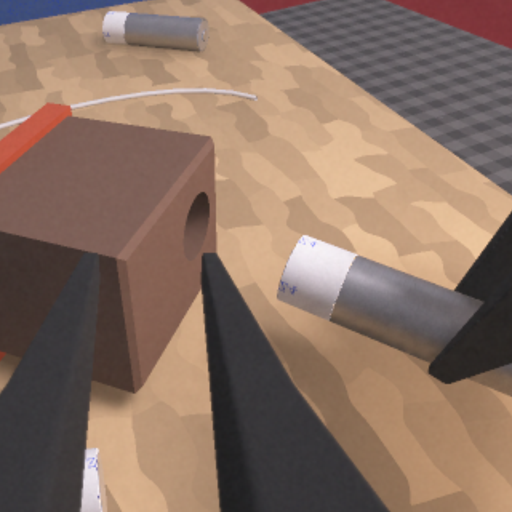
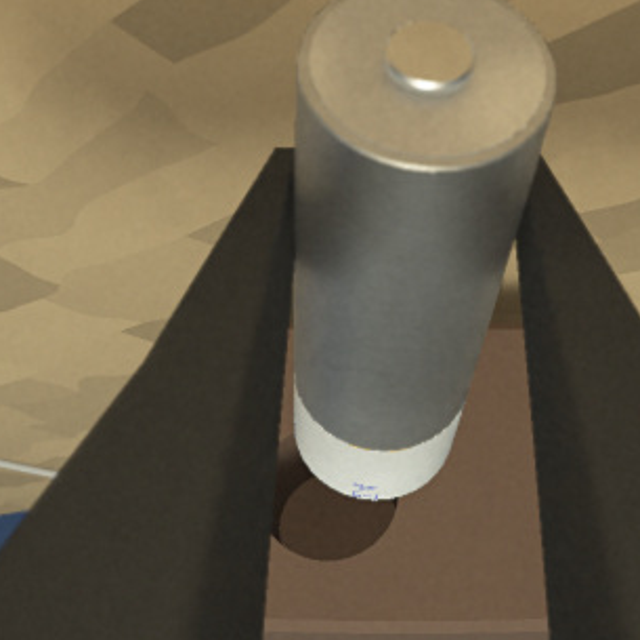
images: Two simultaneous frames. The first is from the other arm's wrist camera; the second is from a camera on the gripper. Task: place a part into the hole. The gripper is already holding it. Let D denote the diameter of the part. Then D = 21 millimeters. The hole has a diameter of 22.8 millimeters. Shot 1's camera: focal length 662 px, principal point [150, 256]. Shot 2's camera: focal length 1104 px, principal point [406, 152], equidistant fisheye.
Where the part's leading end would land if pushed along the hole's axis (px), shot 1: [187, 245]
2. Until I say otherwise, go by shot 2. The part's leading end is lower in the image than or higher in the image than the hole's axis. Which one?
Higher
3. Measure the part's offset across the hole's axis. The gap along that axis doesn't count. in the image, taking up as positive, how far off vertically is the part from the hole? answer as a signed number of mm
+1.7 mm
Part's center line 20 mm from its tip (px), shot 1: [355, 292]
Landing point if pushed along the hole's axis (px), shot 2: [379, 481]
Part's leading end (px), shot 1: [290, 267]
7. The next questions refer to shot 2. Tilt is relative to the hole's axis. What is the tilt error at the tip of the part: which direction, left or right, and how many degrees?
Left, 5°
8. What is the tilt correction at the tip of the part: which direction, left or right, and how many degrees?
Right, 5°
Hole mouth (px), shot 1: [197, 226]
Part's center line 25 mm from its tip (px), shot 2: [387, 336]
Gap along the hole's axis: 33.3 mm
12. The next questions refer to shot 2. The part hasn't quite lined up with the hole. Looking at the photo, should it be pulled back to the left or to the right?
It should be pulled back to the left.
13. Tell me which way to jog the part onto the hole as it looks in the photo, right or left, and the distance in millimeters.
Left, 8.3 millimeters
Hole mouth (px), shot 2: [327, 491]
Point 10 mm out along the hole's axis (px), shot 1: [226, 232]
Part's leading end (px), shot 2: [373, 426]
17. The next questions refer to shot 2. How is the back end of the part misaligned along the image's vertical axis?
Tilted up
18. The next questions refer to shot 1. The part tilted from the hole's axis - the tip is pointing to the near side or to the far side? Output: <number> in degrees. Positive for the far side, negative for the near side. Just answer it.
-1
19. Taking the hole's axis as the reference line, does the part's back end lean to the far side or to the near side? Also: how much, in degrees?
1° to the far side
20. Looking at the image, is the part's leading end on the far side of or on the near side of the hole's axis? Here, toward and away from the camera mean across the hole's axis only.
Near side
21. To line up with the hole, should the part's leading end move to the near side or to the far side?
Far side
